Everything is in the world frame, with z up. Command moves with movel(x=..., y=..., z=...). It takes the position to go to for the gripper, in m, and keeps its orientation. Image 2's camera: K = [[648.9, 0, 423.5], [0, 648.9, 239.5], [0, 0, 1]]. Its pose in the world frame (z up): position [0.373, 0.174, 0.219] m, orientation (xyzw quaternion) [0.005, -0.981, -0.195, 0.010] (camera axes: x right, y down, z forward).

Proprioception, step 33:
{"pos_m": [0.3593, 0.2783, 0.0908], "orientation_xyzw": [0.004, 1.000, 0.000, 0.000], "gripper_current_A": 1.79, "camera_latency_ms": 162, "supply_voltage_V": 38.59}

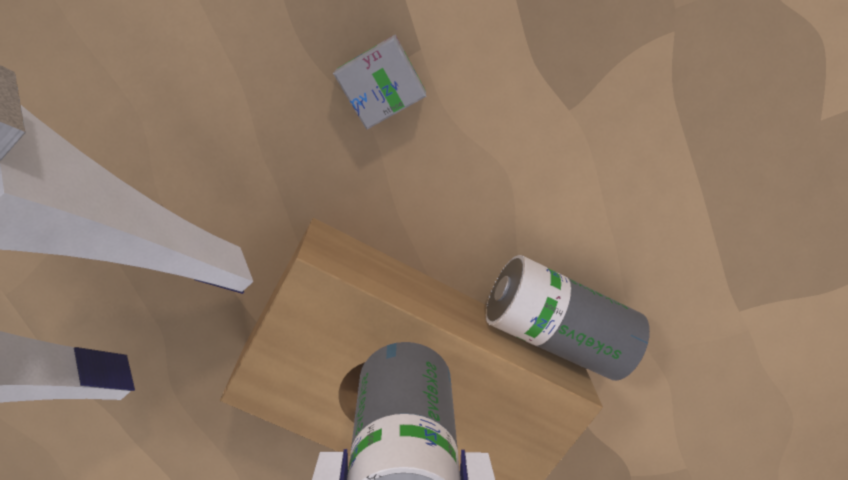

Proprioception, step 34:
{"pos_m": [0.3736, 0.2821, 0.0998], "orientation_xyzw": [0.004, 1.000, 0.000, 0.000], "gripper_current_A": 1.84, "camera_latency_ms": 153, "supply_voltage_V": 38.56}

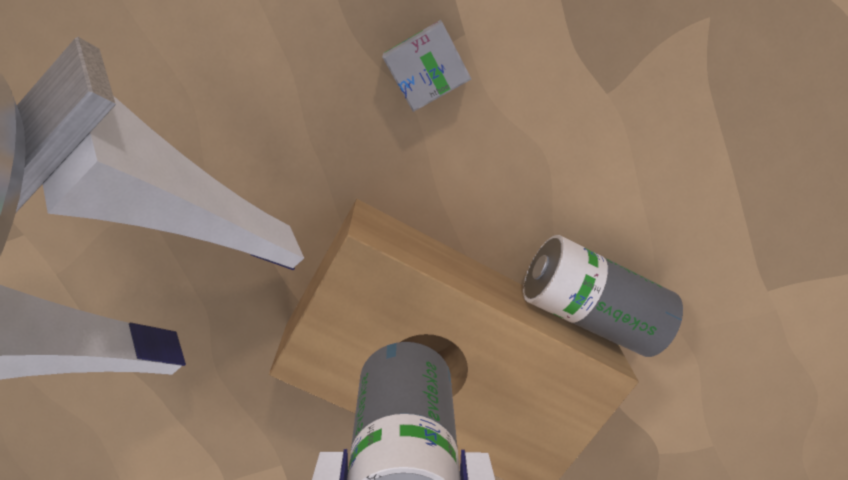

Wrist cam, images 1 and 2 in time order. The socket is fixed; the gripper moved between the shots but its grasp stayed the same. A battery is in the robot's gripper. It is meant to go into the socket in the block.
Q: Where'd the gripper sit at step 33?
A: [0.3593, 0.2783, 0.0908]
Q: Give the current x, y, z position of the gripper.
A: [0.3736, 0.2821, 0.0998]
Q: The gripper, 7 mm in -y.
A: movel(x=0.3736, y=0.2751, z=0.0998)
